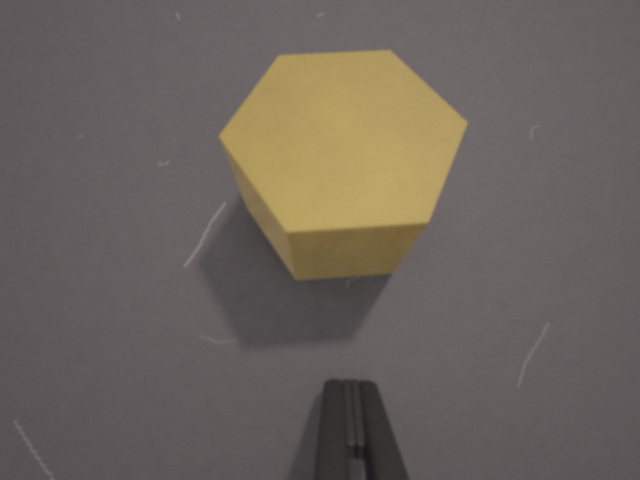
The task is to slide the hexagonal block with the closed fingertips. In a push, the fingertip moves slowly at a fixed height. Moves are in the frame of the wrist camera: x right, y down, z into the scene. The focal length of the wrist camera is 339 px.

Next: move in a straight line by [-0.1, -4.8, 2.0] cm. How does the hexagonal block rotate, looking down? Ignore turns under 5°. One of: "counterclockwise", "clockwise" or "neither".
neither

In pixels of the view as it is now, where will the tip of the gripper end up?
[342, 228]

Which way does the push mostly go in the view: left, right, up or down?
up

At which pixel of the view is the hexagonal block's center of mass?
[340, 172]

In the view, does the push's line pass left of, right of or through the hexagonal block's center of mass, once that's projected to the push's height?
Through it
